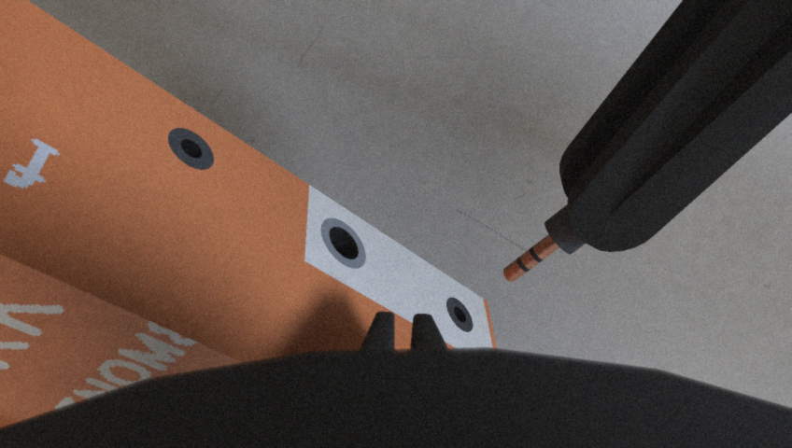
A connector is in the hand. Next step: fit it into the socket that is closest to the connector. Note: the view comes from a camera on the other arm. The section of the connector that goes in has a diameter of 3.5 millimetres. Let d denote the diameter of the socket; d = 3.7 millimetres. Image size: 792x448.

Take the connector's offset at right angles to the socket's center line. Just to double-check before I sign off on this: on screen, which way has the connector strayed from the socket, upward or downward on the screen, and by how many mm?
Upward, 1 mm
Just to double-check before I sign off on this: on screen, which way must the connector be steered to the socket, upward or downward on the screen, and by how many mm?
Downward, 1 mm
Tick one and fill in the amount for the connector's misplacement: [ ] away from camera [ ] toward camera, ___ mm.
Away from camera, 10 mm
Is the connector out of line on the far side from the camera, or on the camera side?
On the far side from the camera, 10 mm.
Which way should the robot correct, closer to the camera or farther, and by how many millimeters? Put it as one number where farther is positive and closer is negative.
-10 mm
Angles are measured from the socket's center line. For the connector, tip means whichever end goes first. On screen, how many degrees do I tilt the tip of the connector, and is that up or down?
4°, up
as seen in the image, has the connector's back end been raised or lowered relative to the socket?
it's been raised.
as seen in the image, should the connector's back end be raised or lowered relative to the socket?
it should be lowered.
